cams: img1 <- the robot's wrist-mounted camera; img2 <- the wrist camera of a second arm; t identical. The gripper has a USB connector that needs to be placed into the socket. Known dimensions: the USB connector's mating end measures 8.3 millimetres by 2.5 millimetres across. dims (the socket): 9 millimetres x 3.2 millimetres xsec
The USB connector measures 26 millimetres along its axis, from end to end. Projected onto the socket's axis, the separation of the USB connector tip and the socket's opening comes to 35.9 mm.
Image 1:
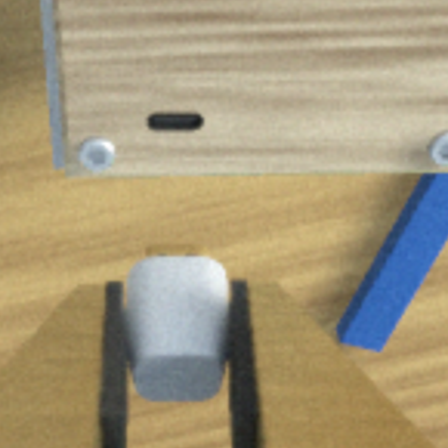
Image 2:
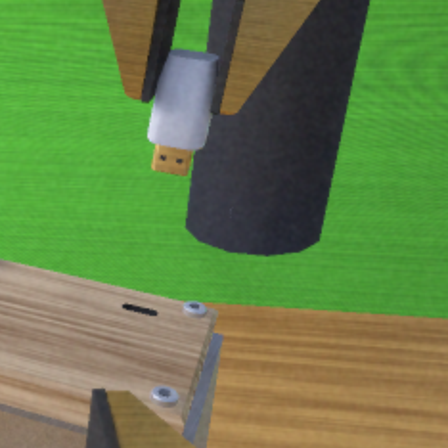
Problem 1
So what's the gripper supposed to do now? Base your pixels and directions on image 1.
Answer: It's lined up and straight, so slide it straight in.
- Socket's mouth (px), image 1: (175, 121)
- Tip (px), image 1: (176, 251)
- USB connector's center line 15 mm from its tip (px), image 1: (177, 321)
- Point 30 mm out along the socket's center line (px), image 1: (176, 227)
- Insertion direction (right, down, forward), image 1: [0.00, -0.56, 0.83]
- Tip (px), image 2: (169, 171)
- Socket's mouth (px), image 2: (140, 309)
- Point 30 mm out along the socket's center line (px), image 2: (164, 196)
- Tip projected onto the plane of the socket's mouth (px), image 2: (139, 309)
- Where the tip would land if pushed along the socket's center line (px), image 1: (174, 121)
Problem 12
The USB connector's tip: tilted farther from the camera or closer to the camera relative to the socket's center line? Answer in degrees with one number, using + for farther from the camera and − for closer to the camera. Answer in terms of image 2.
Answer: 0
